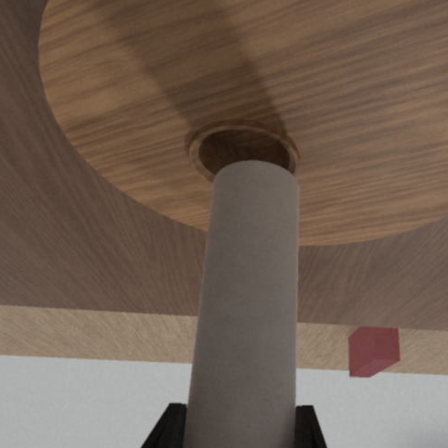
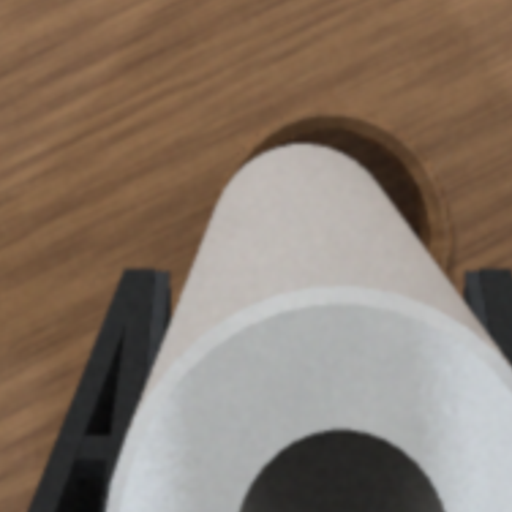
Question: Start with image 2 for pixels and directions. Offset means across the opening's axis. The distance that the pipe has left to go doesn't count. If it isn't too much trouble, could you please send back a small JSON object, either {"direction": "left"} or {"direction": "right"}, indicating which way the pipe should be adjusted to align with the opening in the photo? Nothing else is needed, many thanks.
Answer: {"direction": "right"}

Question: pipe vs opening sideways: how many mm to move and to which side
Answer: 5 mm, right

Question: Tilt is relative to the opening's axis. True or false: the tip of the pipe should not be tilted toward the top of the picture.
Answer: True

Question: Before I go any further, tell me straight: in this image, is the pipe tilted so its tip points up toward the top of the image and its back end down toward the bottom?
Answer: Yes

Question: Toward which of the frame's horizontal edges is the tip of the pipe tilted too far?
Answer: Toward the top edge

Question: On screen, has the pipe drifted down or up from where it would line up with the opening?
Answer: Down

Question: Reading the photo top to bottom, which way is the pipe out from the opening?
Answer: Toward the bottom

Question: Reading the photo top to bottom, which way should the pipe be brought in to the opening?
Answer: Toward the top
